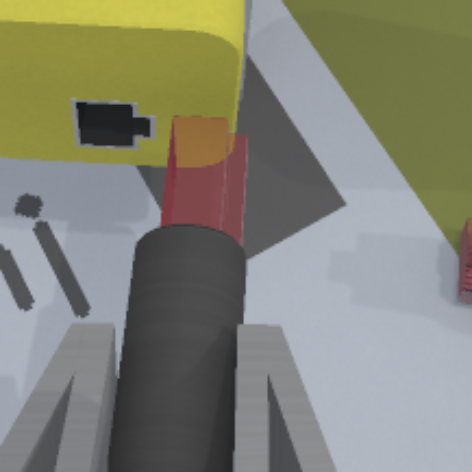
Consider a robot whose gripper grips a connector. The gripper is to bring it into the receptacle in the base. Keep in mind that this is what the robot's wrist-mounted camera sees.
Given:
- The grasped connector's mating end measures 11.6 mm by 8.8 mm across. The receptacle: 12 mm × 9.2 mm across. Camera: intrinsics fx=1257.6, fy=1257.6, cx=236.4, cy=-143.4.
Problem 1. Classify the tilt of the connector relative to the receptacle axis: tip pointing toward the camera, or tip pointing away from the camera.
Away

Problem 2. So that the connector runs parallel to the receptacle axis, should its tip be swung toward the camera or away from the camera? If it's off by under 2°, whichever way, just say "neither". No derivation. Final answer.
Toward

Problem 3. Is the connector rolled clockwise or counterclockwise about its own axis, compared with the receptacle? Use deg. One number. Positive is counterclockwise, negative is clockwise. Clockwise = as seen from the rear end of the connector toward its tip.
3

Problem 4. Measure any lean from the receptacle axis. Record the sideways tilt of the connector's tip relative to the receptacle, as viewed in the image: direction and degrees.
Right, 2°

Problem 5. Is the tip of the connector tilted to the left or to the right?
The tip is tilted to the right.

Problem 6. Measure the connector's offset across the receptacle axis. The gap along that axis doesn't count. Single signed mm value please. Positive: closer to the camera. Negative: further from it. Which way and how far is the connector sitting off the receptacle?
7

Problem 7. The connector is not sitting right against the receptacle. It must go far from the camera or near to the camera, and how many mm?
Far from the camera, by 7 mm.
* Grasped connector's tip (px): (202, 143)
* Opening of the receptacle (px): (105, 125)
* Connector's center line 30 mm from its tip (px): (178, 391)
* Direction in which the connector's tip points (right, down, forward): [0.06, -0.70, 0.72]
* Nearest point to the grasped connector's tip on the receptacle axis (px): (102, 160)
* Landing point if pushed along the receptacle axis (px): (204, 107)
